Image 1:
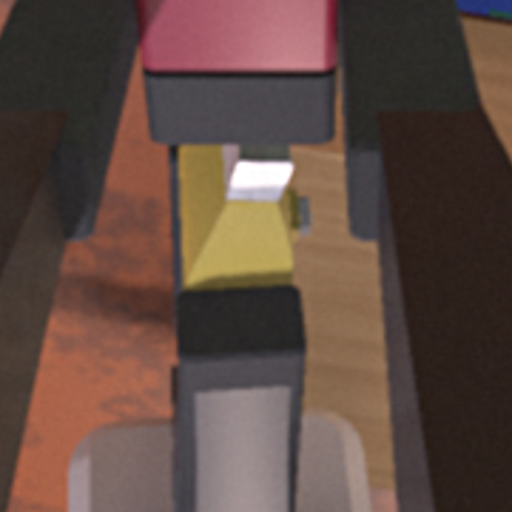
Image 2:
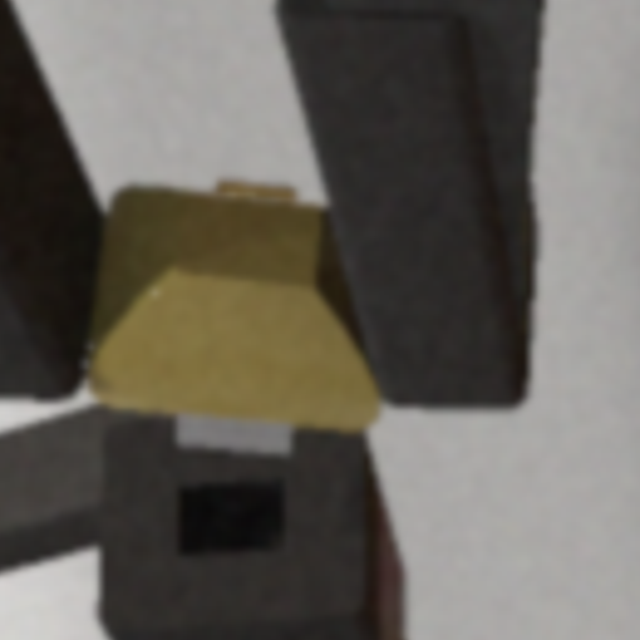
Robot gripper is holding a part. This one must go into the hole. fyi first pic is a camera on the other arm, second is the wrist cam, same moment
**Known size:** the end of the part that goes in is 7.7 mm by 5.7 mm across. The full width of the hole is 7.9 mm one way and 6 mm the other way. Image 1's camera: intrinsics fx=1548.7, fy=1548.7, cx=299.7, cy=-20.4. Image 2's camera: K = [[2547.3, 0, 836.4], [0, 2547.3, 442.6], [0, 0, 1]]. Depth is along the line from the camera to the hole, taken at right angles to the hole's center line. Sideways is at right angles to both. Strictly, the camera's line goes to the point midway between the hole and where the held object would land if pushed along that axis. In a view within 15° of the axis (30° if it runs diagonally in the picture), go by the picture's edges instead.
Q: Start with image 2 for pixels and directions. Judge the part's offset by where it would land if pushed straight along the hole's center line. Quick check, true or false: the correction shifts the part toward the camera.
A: True
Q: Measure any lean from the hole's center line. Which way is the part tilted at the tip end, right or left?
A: Left
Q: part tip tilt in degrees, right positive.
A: -7
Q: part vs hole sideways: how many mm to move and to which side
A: 3.0 mm, left
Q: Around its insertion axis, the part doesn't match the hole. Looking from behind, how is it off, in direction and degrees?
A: Clockwise by 5°
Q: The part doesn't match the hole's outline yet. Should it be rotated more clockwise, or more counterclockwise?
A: It should be rotated more counterclockwise.
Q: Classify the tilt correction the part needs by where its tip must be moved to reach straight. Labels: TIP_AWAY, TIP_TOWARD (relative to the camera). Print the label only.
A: TIP_TOWARD
